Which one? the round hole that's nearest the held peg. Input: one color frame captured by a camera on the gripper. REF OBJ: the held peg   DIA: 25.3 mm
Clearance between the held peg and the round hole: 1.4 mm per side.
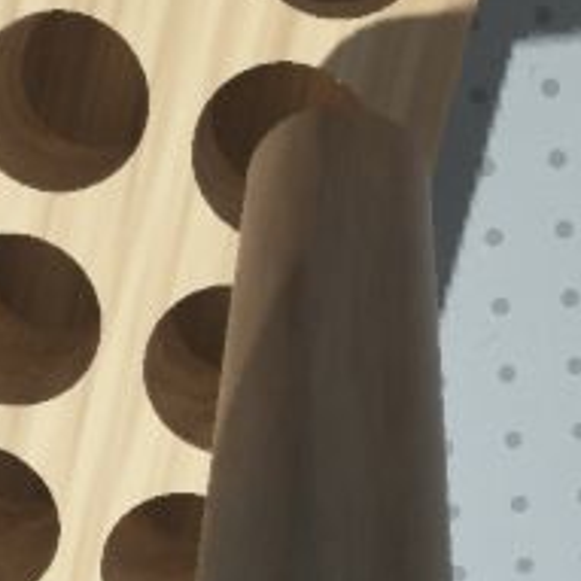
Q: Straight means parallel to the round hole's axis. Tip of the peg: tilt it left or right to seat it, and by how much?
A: Left by 2°
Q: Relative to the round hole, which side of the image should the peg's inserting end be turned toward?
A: Left
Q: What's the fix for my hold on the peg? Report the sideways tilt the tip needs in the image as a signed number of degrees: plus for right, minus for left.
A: -2°
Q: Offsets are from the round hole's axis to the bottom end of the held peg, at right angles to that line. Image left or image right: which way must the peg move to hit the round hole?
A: Image left
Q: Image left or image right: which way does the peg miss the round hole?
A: Image right
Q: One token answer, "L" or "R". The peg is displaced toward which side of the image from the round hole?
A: R
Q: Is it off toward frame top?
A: No
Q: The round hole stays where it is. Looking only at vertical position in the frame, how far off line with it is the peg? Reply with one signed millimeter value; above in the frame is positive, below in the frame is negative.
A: -0.8 mm
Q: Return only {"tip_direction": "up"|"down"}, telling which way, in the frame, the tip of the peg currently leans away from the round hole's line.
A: {"tip_direction": "up"}
